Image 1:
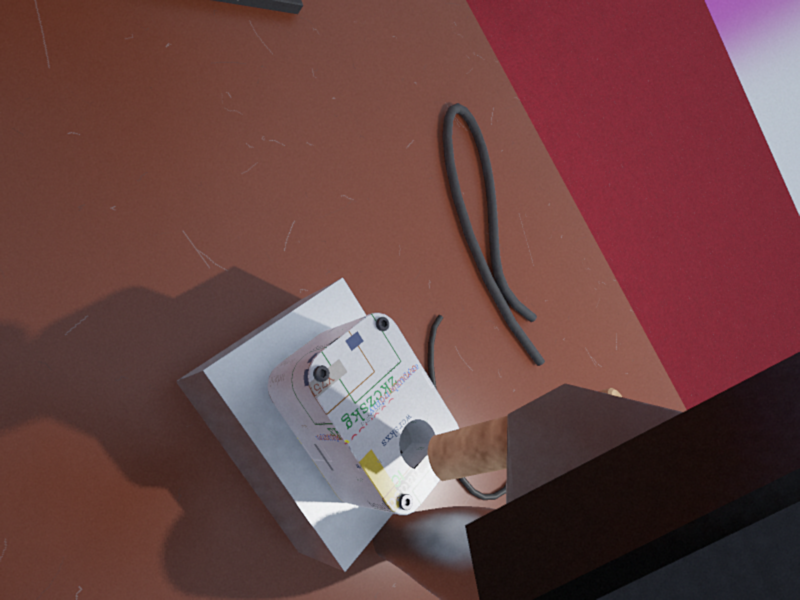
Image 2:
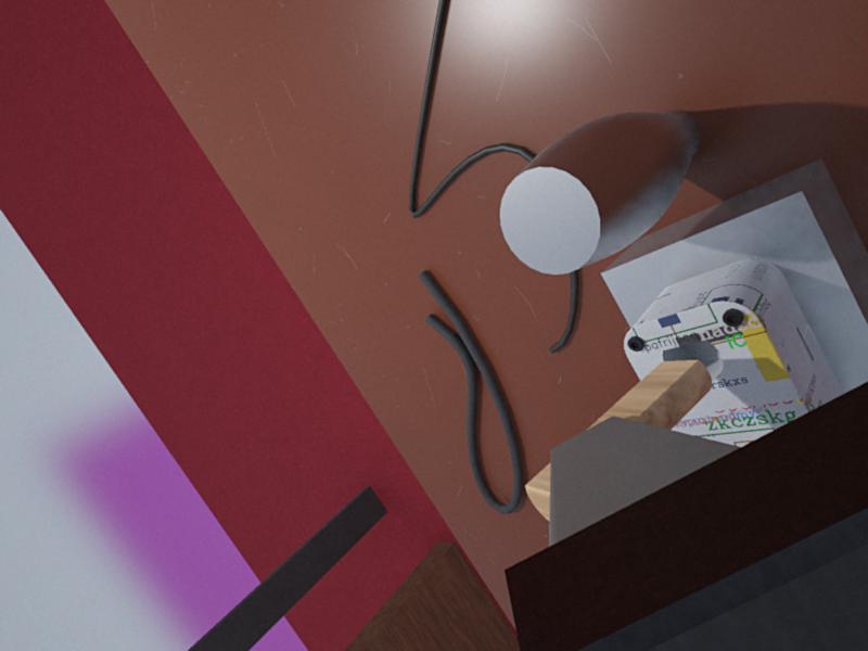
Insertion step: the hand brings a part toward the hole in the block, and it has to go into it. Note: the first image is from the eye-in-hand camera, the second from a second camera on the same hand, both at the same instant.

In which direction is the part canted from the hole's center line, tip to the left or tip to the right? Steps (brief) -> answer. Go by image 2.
Tip at [687, 372]
50 mm back along its center line: [566, 487]
If it were straight, that would be at [615, 490]
The difference has a component of 44.6 px to the left
At about 4.79 px/mm, that's 44.6 / 4.79 = 9.3 mm
Its back end leans asin(9.3 / 50) = 11° that way, so its tip points to the right
Final answer: Right
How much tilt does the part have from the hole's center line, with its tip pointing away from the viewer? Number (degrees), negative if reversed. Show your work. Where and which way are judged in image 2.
If it were straight, the part would be seen about 36° from end-on
It's seen about 50° from end-on
Its back end leans 50 - 36 = 14° away from the viewer, so its tip points toward the viewer
Final answer: -14
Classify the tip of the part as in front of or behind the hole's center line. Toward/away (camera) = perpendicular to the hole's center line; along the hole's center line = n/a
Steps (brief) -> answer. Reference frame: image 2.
Image 2: tip at [687, 372], hole at [691, 360]
Image 1: tip at [440, 458], hole at [418, 444]
Let g be the gap along the axis, d the offset away from image 2's camera, and s the offset to the right in image 2
s ≈ 0.7 mm
In image 2 it looks 3.5 mm out along the axis: 0.56 g + 0.83 d = 3.5
In image 1 it looks 4.2 mm across the axis (down is positive): -0.99 d - 0.15 s = 4.2
Solving: g = 12.7 mm, d = -4.3 mm
Final answer: In front
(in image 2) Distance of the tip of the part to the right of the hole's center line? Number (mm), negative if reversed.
0.7
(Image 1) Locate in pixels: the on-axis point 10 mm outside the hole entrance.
[438, 444]
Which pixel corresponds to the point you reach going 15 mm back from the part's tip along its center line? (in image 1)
[481, 448]
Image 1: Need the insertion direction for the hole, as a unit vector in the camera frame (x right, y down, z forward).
[-0.59, 0.21, 0.78]
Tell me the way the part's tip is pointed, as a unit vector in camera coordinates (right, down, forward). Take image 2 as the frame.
[0.77, -0.52, 0.38]
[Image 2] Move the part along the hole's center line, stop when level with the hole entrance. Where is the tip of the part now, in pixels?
[700, 350]
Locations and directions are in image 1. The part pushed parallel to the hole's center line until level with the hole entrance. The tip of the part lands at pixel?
[415, 457]
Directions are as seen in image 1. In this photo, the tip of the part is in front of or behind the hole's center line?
In front
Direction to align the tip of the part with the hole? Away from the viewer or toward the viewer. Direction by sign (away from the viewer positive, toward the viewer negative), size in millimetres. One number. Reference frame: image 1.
1.2
